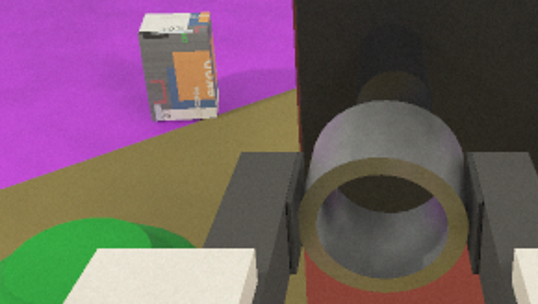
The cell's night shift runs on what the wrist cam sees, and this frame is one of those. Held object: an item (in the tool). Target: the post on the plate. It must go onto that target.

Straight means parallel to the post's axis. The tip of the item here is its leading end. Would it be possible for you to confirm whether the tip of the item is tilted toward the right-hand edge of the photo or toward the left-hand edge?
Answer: It is tilted toward the right-hand edge.

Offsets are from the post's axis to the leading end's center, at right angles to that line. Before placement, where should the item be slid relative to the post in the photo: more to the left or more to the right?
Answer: It should be slid more to the right.

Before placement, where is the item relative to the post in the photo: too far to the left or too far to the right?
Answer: It's too far to the left.

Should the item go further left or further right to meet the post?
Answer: right

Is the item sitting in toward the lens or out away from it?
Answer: out

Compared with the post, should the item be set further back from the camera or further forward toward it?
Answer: Further forward

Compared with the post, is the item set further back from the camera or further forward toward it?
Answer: Further back
